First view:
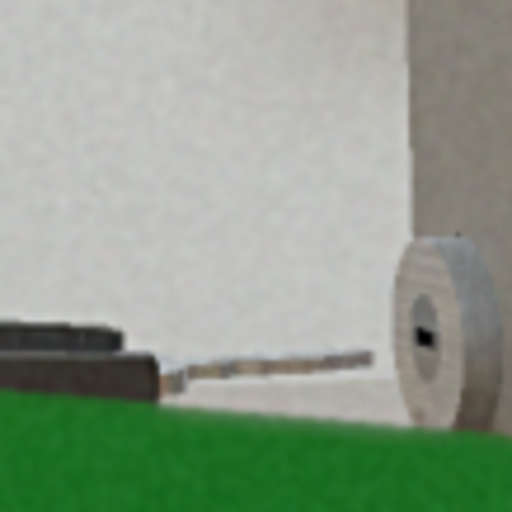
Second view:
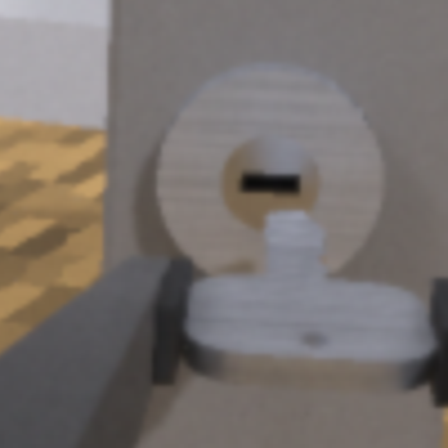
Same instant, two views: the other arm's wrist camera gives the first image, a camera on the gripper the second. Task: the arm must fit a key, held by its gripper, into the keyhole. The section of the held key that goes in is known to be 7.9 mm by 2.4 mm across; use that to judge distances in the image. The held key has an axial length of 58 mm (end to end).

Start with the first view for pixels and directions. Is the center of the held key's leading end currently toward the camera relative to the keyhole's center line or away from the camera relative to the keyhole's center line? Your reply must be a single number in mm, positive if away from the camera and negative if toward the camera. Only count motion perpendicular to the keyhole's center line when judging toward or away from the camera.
-3
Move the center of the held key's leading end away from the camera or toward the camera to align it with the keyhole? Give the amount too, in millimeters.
away, 3 mm
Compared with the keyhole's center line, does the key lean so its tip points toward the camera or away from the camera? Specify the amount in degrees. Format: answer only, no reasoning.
0°
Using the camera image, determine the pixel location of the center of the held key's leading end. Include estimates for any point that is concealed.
(371, 358)
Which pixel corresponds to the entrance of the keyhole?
(425, 338)
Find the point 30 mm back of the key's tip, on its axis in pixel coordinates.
(188, 370)
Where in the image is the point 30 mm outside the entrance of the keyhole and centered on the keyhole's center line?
(246, 350)
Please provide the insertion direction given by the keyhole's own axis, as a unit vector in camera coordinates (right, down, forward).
[0.96, 0.00, 0.29]
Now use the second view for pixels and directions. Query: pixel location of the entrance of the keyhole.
(270, 183)
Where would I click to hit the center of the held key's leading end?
(295, 218)
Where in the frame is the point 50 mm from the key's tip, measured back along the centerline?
(309, 346)
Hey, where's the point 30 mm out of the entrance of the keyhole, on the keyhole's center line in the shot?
(274, 243)
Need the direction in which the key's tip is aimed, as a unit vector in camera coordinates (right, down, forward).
[0.00, -0.32, 0.95]
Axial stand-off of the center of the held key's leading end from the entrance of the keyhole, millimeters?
10 mm
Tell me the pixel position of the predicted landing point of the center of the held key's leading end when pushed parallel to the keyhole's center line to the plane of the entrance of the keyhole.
(292, 199)
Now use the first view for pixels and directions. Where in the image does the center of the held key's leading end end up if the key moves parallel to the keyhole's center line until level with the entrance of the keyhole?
(433, 353)
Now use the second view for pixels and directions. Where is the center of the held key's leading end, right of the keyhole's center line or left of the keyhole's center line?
right
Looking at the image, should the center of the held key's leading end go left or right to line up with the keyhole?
left
